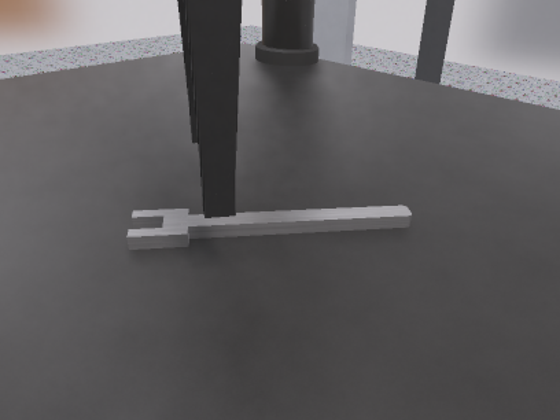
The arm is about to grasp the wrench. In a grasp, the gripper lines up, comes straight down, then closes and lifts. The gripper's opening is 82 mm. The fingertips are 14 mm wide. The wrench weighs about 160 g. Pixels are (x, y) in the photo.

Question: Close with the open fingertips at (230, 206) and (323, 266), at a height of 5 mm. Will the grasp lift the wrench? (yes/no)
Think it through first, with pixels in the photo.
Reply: Way in: clear.
The fingers overlap it by 3 mm from their tips.
Width at the pads: 20 mm
Once gripped, the pads press on it head-on.
Weight: about 160 g
Center of mass: (263, 223), 6 mm horizontally from the middle of where it's gripped
The pads can hold that.
Answer: yes
